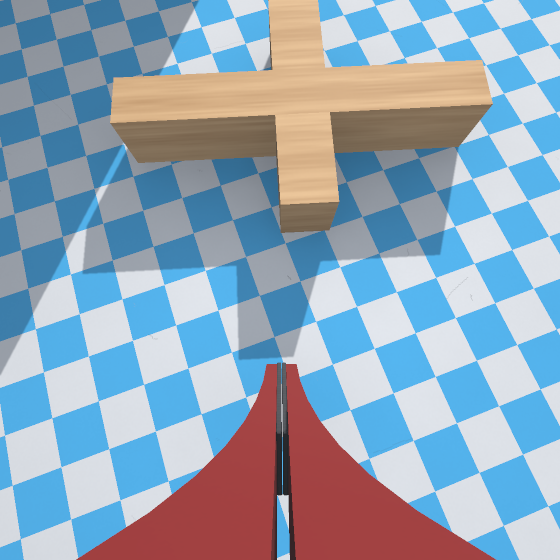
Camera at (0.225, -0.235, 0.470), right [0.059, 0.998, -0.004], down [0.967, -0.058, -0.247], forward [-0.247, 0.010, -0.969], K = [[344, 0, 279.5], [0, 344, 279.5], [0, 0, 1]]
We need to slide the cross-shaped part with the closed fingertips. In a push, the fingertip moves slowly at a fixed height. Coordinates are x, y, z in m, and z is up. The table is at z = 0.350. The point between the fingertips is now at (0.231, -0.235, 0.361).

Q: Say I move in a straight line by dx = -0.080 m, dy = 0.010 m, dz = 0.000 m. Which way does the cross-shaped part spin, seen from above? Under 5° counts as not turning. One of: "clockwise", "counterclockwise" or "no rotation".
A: no rotation

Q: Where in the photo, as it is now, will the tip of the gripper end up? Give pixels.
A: (296, 153)

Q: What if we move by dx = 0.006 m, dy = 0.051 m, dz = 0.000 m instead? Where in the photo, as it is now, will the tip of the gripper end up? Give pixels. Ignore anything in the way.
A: (455, 400)

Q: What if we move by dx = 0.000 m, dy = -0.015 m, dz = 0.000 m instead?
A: (233, 390)

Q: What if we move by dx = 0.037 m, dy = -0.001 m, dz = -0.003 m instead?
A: (285, 522)
